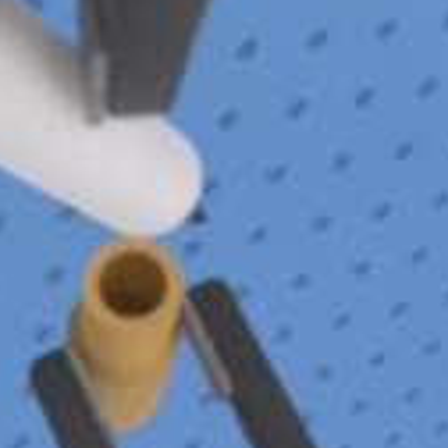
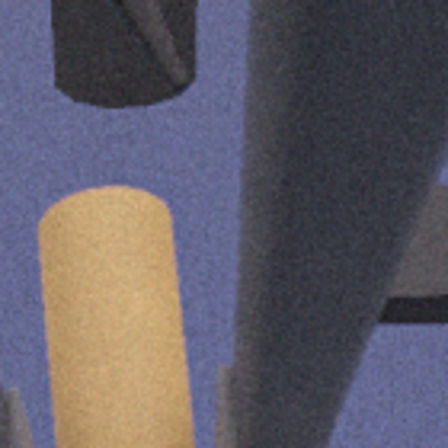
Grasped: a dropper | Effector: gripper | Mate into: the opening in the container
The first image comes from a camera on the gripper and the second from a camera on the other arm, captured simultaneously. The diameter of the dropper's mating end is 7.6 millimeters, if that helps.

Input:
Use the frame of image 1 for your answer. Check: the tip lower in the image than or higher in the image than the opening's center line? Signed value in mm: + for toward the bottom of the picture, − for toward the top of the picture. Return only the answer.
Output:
-4.8
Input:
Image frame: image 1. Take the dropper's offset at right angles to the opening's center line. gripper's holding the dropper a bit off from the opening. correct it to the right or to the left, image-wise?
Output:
to the left
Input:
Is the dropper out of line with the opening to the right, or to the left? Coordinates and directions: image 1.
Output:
right
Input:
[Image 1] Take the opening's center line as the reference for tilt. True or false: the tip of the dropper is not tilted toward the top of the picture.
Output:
False
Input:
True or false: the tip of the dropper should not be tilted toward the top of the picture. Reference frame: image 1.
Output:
True
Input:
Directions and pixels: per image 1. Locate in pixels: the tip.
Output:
(201, 218)
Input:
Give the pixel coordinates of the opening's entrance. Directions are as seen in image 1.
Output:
(132, 284)
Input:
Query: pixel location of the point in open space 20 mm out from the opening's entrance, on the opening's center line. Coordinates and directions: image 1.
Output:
(139, 248)
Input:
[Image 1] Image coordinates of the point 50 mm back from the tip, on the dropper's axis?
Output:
(86, 140)
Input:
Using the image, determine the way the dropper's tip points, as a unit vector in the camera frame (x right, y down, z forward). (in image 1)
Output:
[0.39, 0.08, 0.92]
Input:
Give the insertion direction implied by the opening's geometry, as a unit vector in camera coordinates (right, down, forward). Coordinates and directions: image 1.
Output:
[0.08, 0.18, 0.98]
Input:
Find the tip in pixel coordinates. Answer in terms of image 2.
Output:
(182, 88)
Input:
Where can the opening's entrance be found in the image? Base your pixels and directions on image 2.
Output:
(104, 227)
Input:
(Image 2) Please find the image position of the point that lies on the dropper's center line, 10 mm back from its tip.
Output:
(143, 17)
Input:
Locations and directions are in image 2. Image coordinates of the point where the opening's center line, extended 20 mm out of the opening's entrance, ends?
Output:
(88, 57)
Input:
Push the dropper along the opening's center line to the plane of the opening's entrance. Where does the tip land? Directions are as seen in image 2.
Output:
(196, 221)
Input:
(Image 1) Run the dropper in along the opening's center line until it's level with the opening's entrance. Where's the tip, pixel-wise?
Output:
(192, 249)
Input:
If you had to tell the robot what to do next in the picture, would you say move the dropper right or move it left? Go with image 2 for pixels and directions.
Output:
I'd say move it left.
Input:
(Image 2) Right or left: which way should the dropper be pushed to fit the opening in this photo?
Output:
It should be pushed to the left.
